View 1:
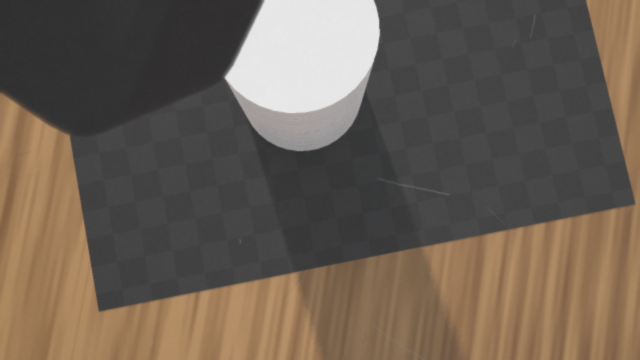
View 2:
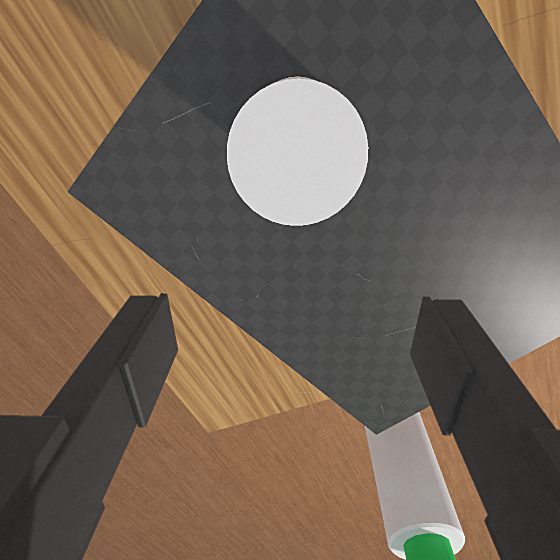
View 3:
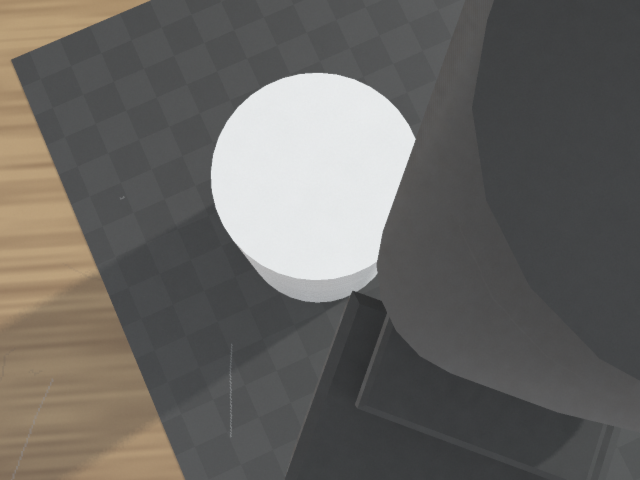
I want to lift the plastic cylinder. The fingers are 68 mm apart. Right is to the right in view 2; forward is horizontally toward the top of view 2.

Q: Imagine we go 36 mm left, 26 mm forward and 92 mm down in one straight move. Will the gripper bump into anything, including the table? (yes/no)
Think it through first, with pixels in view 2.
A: Path of the gripper's tip: [293, 324] to [218, 160]
Height above the table: 158 mm to 66 mm
After 75 mm, a finger hits the plastic cylinder at [316, 165].
Answer: yes
